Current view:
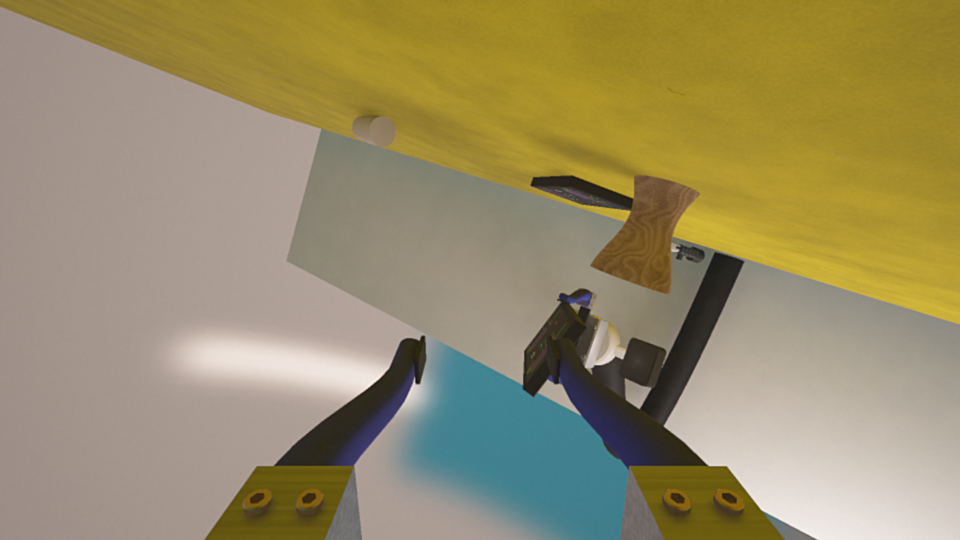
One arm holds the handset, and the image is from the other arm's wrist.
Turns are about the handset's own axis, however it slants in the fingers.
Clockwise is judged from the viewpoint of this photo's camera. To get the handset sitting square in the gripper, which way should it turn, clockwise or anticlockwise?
Anticlockwise
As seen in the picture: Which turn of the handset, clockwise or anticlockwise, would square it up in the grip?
Anticlockwise
